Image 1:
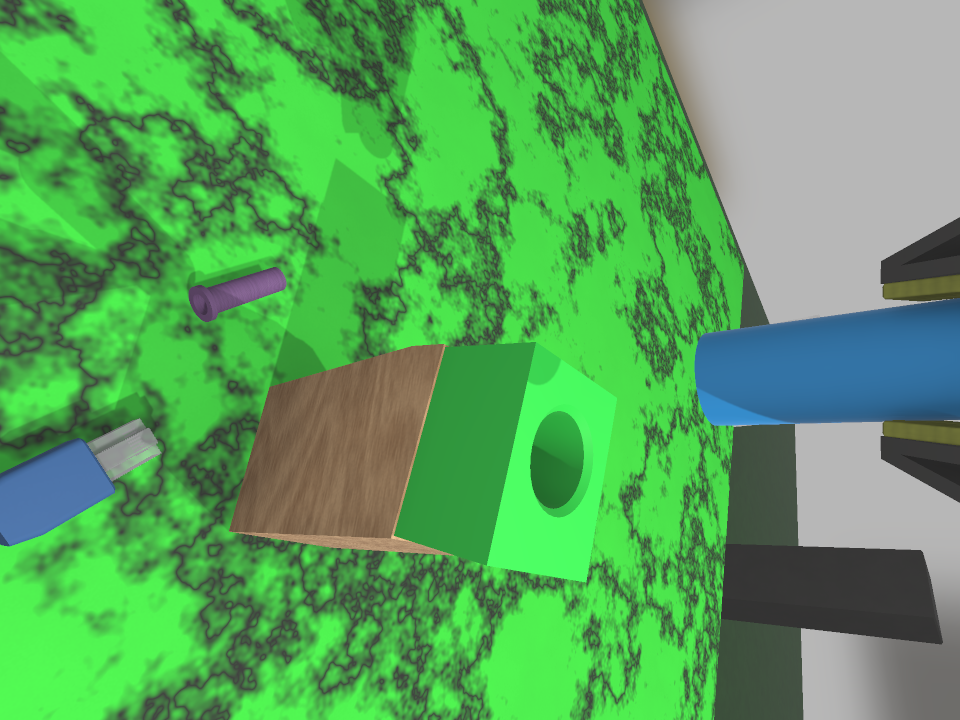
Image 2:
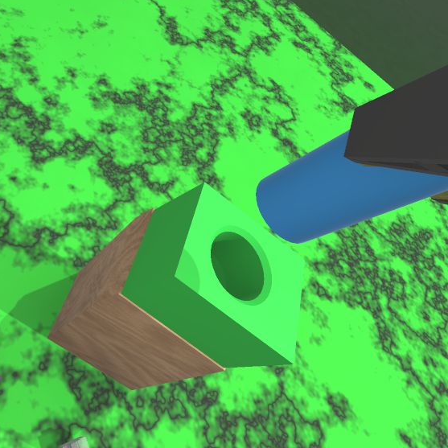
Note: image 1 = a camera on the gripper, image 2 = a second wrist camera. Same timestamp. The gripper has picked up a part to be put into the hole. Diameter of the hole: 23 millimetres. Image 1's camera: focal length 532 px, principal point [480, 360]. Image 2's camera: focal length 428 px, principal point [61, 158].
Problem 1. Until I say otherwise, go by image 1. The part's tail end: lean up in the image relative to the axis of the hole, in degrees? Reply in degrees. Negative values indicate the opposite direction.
+5
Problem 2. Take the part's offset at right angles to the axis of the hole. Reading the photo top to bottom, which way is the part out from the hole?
Toward the top
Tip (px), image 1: [712, 379]
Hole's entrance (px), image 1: [564, 460]
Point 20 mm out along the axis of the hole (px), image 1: [644, 469]
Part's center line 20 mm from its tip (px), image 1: [832, 369]
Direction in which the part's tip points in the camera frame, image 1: [-0.73, 0.11, 0.67]
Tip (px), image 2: [285, 208]
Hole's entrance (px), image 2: [241, 263]
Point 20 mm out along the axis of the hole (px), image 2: [294, 247]
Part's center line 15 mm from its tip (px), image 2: [337, 184]
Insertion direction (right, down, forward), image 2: [-0.43, 0.43, 0.79]
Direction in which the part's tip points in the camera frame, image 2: [-0.35, 0.46, 0.82]
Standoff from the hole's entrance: 34 mm
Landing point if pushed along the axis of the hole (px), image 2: [195, 244]
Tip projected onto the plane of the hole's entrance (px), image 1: [567, 378]
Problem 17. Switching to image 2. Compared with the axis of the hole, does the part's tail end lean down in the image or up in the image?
Up
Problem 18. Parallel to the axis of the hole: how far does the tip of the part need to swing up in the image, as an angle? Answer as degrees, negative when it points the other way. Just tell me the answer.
+2
